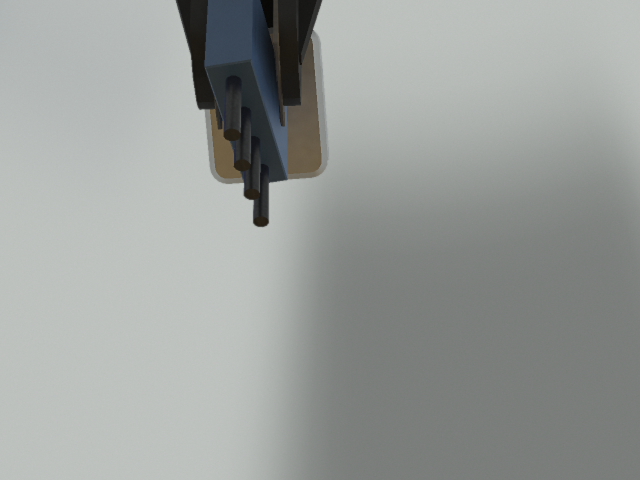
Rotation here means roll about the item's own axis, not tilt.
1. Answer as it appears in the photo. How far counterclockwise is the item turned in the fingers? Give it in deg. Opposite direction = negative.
9
